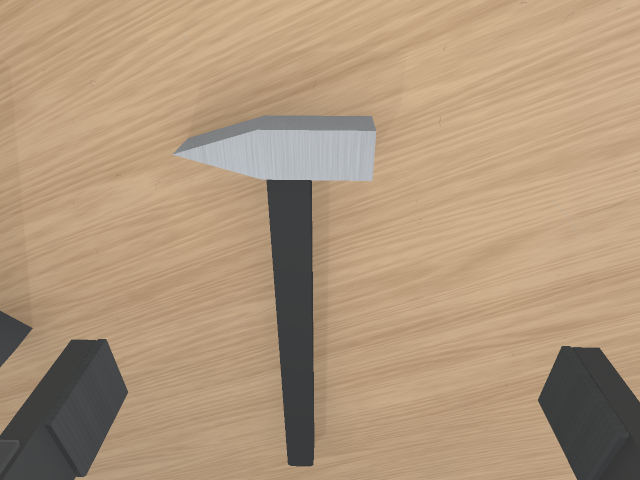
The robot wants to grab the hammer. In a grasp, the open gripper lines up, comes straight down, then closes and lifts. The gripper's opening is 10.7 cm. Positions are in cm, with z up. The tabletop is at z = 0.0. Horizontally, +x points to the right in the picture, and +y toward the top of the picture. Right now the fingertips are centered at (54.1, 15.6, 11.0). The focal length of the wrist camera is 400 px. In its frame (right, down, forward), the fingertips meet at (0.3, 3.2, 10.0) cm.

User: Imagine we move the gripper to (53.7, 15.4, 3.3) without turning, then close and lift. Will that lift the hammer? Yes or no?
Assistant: No

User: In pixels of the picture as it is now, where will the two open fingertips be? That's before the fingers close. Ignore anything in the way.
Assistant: (194, 223) and (452, 225)
